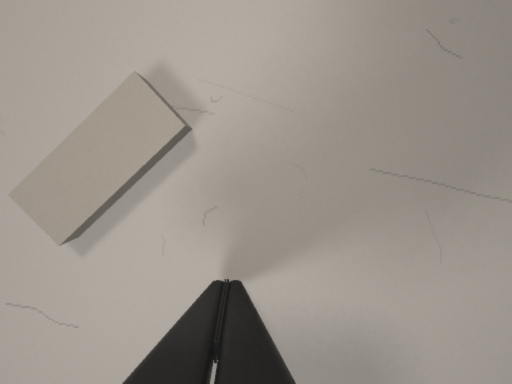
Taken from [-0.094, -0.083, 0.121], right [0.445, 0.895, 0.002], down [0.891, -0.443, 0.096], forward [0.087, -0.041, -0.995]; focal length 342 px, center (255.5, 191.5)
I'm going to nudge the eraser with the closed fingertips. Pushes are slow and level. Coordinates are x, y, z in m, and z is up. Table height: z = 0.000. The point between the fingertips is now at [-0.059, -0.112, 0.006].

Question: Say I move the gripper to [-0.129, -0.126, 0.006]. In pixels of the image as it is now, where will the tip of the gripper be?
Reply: [93, 122]

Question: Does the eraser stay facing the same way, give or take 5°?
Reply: No.
